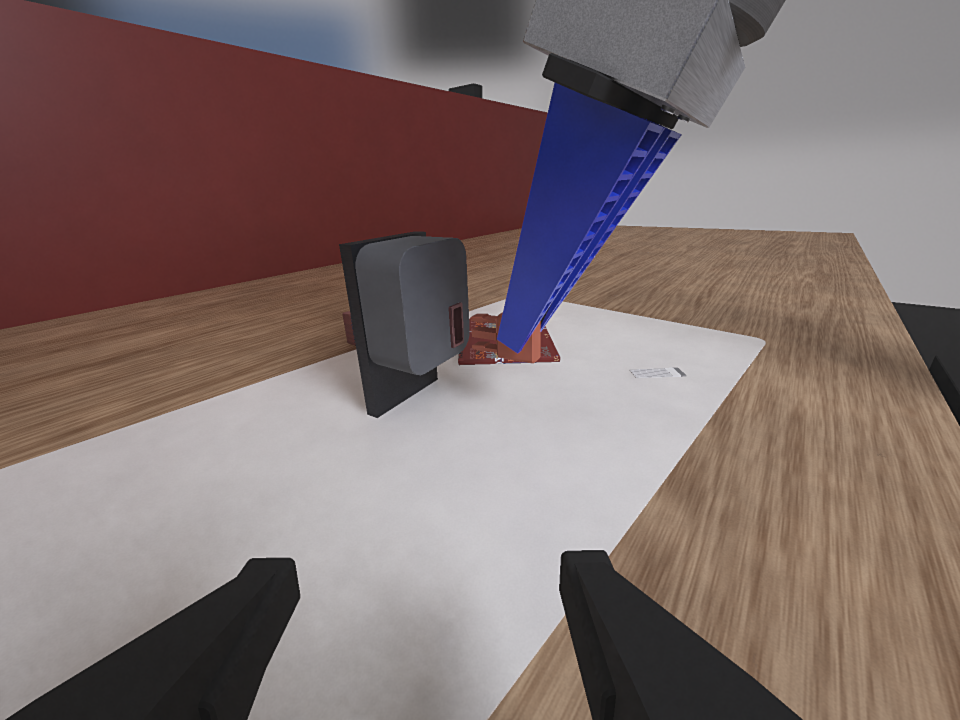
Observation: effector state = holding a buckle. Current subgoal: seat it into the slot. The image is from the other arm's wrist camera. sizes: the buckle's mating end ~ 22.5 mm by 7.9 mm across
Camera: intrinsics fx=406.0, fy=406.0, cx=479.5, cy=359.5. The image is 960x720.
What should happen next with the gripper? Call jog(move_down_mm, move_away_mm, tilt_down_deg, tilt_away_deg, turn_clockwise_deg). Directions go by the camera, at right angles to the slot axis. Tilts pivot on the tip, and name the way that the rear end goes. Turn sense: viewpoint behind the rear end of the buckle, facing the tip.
jog(-1.6, 1.6, 2, -1, 0)
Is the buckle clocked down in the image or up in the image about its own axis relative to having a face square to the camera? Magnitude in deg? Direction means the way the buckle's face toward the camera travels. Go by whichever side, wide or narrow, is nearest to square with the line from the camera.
Down, 22 degrees
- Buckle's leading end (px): [474, 331]
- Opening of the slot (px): [458, 325]
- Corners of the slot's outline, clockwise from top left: [453, 309], [461, 306], [462, 340], [455, 345]
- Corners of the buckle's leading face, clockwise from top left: [470, 317], [476, 313], [478, 344], [472, 349]
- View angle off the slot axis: 56 degrees
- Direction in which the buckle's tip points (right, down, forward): [-0.86, -0.15, 0.48]
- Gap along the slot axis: 13.6 mm
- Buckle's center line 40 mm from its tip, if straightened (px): [534, 342]
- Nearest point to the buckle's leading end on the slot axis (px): [476, 328]
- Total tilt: 3 degrees
